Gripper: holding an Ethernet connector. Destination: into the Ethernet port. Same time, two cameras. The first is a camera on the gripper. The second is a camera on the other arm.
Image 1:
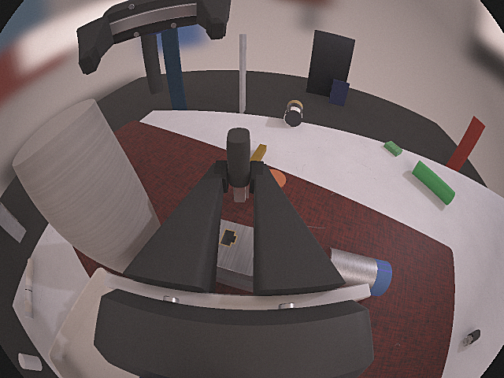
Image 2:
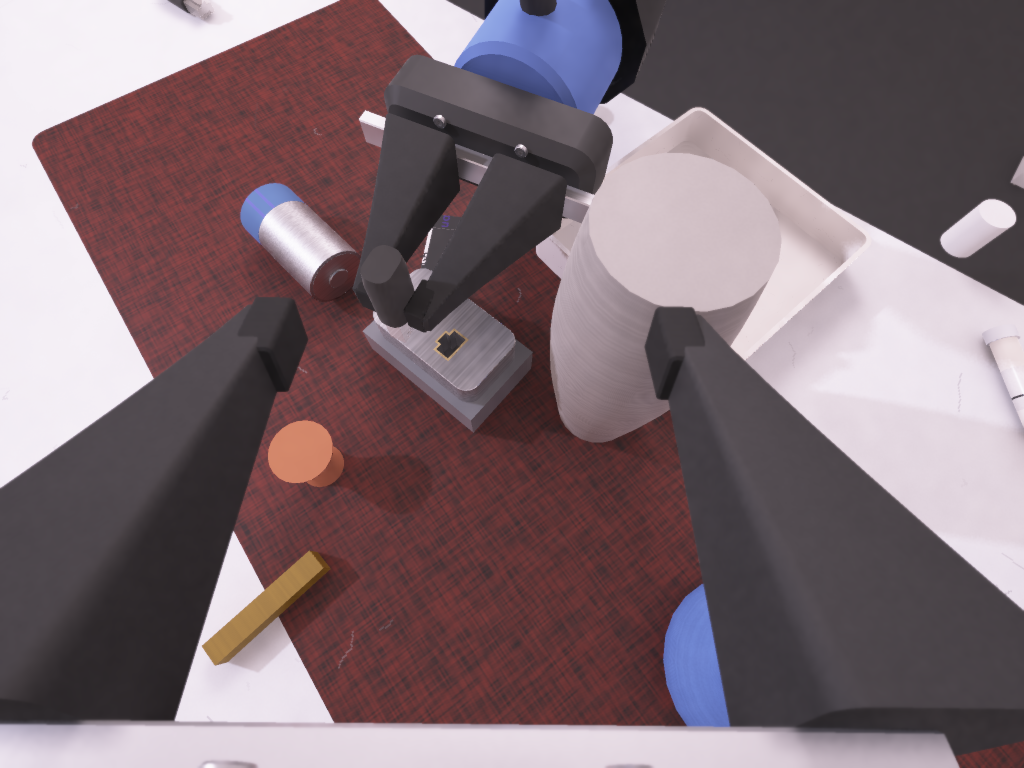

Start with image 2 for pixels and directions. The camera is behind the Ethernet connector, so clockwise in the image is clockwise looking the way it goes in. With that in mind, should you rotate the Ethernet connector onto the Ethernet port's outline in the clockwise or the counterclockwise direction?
Rotate it in the clockwise direction.

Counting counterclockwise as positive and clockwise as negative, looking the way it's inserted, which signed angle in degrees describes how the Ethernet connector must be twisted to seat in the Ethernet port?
-15°

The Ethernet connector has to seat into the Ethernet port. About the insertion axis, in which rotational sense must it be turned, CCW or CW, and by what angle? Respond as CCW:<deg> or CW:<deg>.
CW:15

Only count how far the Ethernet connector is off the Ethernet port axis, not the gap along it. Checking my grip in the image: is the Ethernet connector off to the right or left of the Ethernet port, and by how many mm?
Left, 16.1 mm

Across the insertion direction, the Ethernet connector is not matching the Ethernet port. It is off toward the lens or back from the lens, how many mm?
Toward the lens, 3.5 mm.

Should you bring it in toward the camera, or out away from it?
Out away from it
